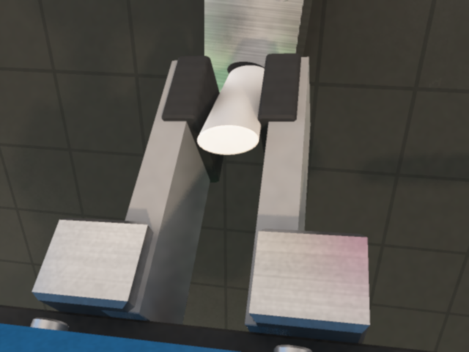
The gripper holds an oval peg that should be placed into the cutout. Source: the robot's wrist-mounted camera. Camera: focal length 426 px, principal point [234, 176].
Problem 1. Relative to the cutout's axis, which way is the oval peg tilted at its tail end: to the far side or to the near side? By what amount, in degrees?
Near side, 14°
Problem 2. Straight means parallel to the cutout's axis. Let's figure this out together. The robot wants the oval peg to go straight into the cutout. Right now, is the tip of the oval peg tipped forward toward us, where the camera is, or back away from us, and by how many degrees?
Back away from us, 14 degrees.
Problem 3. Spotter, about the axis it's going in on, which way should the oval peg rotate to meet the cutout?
Clockwise
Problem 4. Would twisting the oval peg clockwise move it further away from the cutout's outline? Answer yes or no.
No
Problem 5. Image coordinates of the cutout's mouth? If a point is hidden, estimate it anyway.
[247, 72]
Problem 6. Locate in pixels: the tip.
[248, 75]
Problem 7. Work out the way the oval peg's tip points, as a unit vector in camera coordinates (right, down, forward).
[0.11, -0.46, 0.88]
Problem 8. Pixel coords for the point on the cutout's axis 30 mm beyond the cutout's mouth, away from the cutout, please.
[228, 129]
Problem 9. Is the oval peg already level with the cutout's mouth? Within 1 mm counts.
Yes
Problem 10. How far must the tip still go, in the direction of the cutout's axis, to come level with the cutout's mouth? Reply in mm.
0.9 mm
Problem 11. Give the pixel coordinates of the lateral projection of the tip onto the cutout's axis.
[247, 73]
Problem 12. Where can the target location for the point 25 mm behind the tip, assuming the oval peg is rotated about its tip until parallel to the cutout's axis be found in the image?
[233, 122]
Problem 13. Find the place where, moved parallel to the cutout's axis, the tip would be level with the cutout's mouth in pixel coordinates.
[249, 74]
